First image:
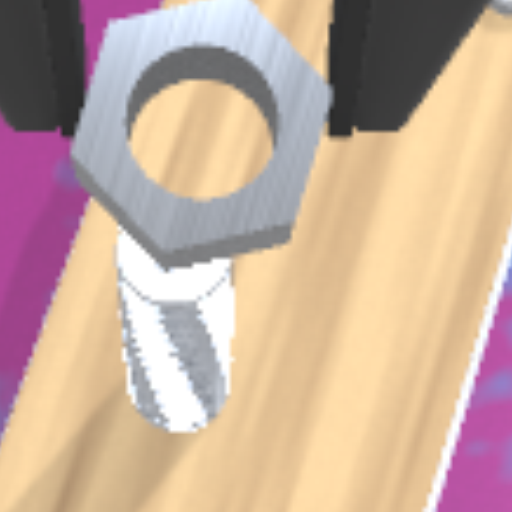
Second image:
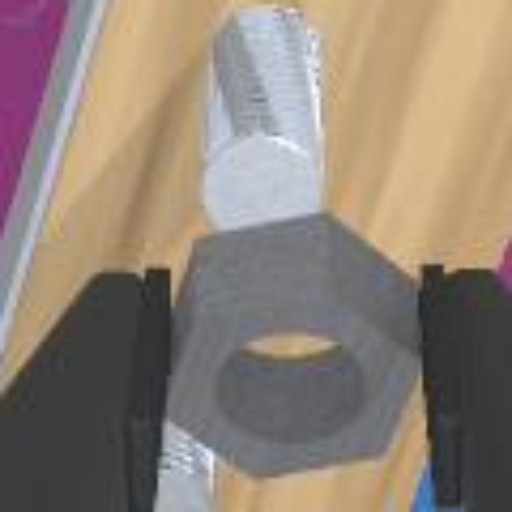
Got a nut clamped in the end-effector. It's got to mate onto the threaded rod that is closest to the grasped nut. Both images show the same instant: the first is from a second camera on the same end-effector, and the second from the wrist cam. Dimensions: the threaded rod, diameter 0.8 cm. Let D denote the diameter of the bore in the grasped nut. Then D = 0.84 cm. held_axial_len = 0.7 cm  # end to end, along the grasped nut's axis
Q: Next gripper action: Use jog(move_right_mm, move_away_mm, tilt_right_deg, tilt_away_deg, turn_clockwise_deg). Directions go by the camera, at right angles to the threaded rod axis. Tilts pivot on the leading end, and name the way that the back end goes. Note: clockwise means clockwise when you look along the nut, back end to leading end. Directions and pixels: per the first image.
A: jog(-1.8, 0.5, -1, 16, 0)
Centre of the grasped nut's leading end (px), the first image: x=200, y=151
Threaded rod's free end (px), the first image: x=174, y=250
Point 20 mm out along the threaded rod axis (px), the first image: x=167, y=85
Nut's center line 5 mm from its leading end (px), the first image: x=201, y=130
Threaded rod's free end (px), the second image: x=261, y=193
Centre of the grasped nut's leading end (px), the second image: x=289, y=303
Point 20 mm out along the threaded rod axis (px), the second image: x=255, y=351
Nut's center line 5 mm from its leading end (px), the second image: x=290, y=366
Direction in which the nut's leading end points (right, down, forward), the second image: [-0.03, -0.59, 0.80]
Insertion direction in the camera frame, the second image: [-0.01, -0.35, 0.94]
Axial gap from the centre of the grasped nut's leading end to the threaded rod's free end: 1.36 cm
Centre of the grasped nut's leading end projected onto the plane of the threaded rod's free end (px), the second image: x=290, y=199
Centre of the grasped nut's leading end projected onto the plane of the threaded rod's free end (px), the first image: x=201, y=257
